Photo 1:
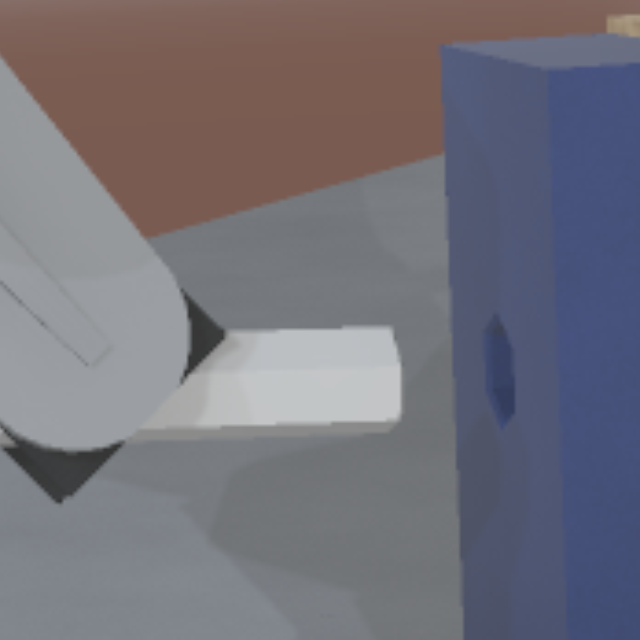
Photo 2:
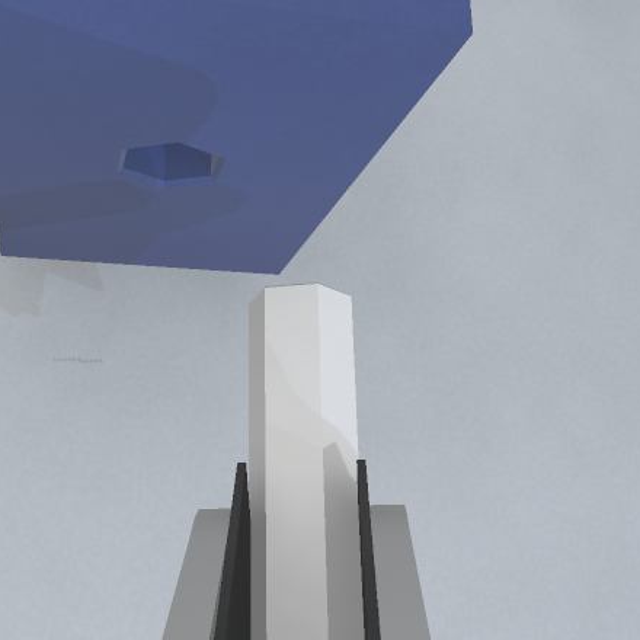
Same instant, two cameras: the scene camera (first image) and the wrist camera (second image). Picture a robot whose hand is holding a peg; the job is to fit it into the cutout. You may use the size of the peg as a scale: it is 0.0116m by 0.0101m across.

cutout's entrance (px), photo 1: [499, 370]
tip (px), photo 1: [391, 380]
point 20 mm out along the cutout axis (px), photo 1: [325, 384]
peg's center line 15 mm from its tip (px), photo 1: [252, 384]
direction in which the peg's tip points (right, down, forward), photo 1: [0.99, -0.02, 0.11]
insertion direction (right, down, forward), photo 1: [0.99, -0.07, 0.11]
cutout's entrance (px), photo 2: [170, 166]
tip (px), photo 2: [299, 297]
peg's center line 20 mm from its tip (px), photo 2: [303, 482]
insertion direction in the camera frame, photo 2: [0.00, -0.93, 0.36]
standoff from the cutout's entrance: 15.9 mm
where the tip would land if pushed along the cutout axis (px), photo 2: [298, 167]
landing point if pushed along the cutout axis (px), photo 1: [536, 368]
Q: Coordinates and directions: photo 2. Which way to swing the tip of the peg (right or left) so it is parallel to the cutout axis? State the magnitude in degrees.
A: 0°
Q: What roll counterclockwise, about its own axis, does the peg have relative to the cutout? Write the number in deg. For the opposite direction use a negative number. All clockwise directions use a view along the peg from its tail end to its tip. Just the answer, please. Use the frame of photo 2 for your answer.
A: -5
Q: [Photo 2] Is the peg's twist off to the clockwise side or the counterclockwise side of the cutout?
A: clockwise
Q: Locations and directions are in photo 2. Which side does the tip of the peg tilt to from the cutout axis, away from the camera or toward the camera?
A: away
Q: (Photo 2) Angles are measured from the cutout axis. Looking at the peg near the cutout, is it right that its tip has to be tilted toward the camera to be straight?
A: Yes
